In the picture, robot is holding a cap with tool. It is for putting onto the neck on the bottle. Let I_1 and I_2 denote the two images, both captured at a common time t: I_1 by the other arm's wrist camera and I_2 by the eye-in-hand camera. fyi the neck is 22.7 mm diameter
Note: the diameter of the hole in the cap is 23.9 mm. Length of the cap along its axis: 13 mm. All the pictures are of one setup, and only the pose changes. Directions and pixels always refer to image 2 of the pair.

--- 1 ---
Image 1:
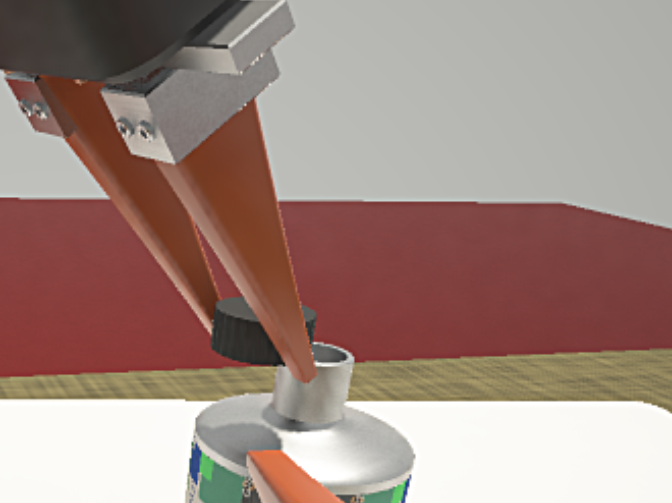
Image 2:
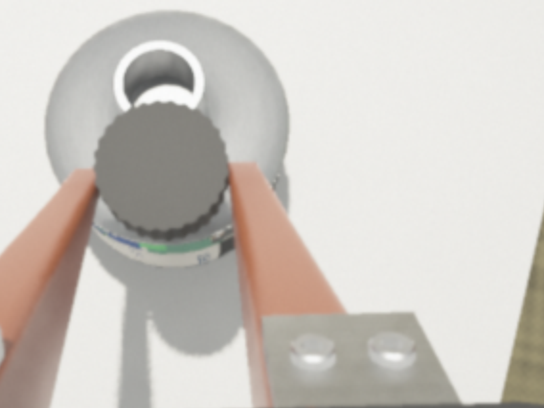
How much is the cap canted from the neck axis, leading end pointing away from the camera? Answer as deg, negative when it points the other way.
0
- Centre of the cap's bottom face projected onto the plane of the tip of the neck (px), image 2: (166, 182)

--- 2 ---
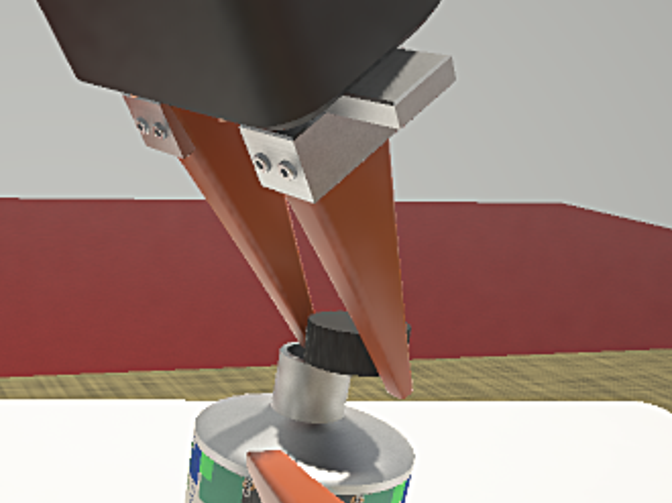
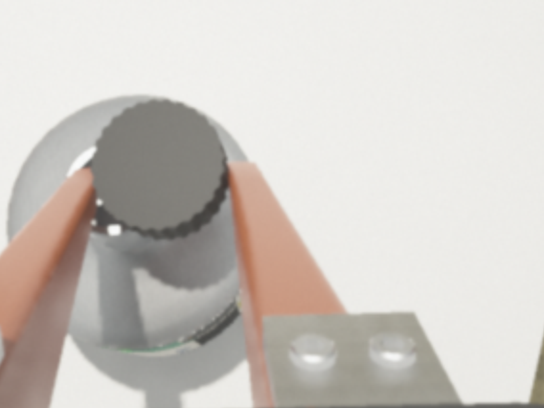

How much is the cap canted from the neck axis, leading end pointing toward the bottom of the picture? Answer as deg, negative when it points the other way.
0
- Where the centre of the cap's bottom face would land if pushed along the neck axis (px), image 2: (167, 178)

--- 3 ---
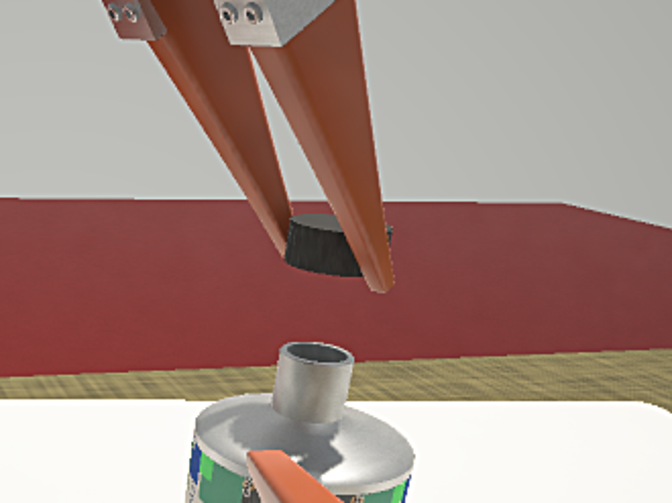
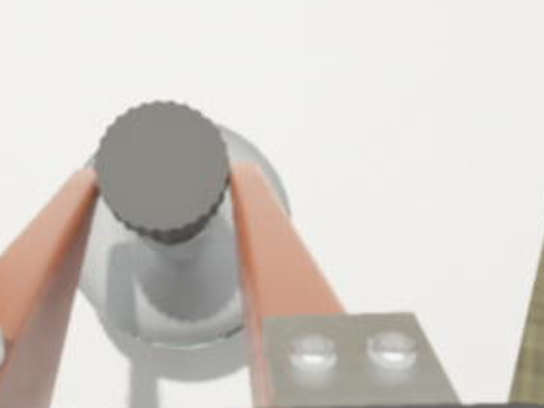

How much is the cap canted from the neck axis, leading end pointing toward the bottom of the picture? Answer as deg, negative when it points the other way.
0
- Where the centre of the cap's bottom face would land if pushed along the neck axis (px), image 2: (171, 204)
